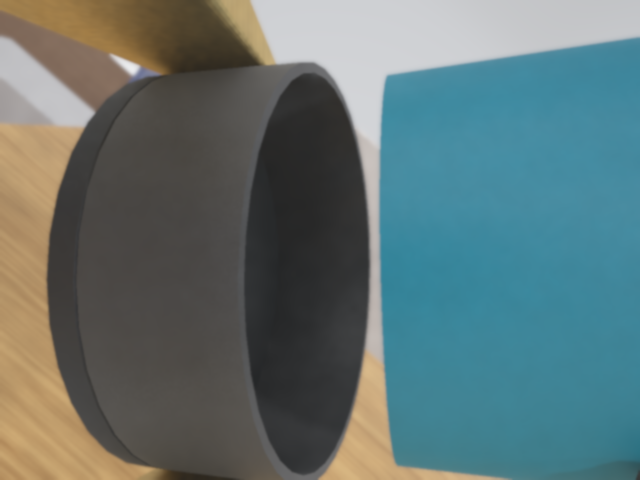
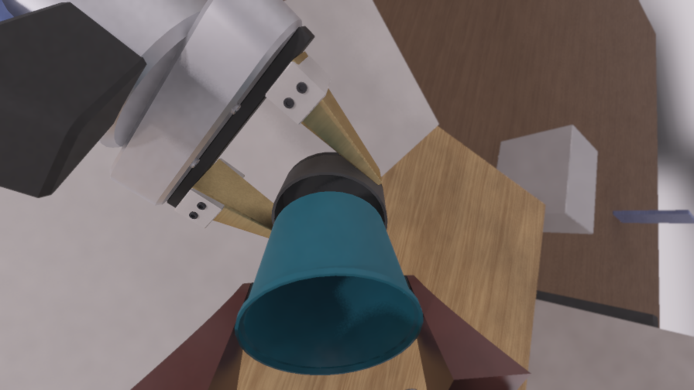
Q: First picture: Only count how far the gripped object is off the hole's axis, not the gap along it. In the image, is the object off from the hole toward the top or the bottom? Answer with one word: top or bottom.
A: top

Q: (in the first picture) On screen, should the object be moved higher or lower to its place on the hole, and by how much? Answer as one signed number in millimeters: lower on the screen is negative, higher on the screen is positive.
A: -0.7 mm

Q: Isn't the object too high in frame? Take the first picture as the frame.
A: Yes

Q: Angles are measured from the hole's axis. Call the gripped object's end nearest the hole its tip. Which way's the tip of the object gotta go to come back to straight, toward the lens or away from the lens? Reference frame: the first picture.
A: Away

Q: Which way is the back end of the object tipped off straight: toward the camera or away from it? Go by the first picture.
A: The back end is tipped away from the camera.

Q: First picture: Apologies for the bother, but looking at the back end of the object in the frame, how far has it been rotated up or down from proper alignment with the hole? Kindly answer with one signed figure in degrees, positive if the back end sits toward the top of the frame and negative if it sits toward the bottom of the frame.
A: +2°

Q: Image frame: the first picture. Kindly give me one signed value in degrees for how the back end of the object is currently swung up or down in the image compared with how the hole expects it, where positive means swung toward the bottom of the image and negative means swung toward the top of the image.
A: -2°

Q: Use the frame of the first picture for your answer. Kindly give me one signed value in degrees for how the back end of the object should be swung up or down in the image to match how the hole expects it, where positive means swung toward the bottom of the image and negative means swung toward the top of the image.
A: +2°
